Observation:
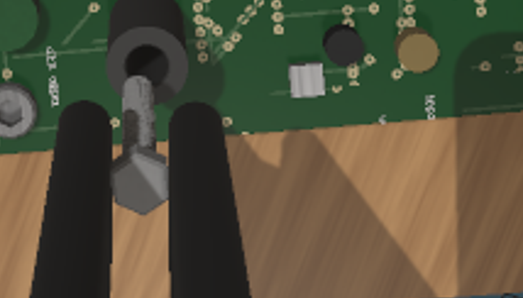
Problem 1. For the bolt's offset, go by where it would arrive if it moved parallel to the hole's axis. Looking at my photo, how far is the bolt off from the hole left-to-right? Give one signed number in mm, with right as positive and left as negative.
-1 mm
